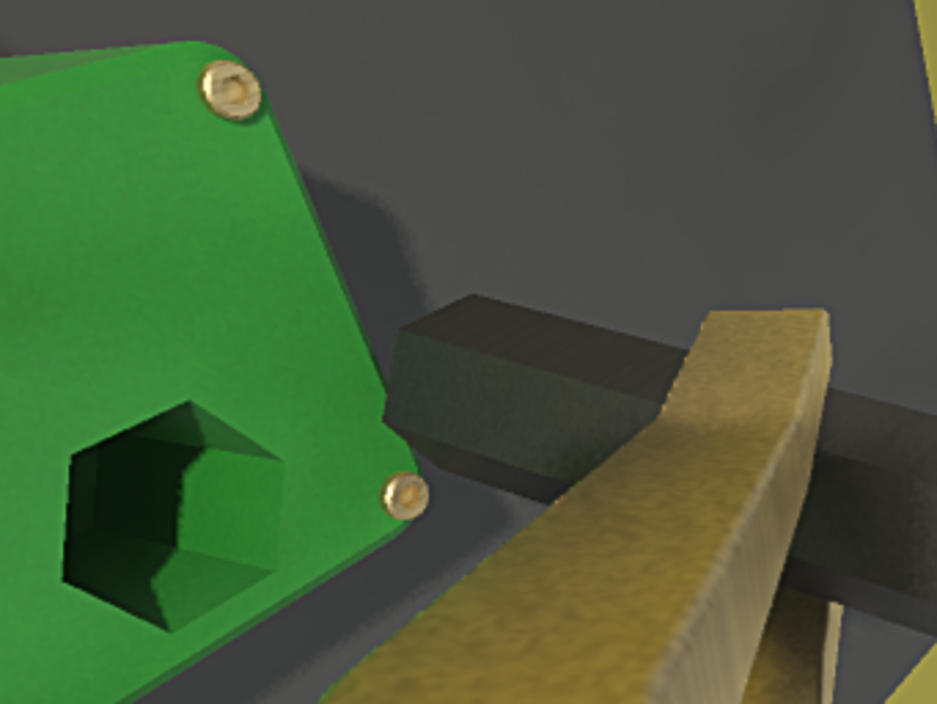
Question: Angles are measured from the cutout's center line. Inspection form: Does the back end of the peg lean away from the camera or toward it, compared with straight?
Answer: The back end leans 5.9° away from the camera.
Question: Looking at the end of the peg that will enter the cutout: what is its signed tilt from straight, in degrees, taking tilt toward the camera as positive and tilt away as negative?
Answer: 5.9°
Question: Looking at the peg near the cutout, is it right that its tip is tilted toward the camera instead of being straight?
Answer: Yes
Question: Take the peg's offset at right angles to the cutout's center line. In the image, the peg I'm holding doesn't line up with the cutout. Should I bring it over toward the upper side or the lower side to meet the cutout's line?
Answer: lower
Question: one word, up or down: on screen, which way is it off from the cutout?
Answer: up
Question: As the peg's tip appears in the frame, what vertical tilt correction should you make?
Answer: Tip tilted down
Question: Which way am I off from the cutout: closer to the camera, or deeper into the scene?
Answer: Deeper into the scene.
